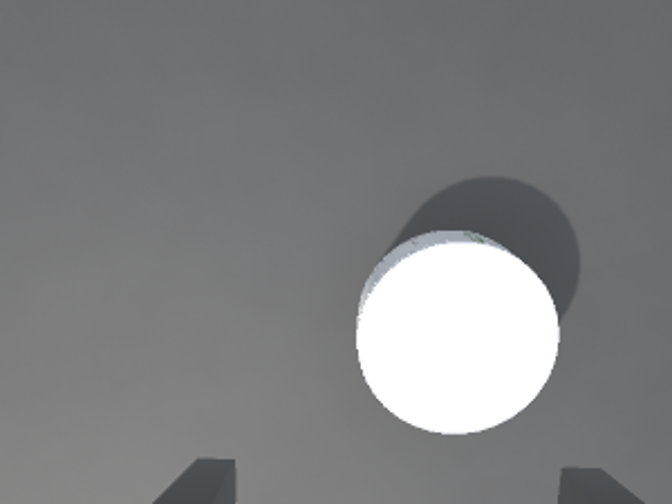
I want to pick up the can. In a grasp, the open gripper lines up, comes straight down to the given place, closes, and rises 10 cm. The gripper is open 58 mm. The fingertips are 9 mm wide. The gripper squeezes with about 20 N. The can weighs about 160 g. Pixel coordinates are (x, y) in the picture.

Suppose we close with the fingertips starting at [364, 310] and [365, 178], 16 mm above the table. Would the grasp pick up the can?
No.
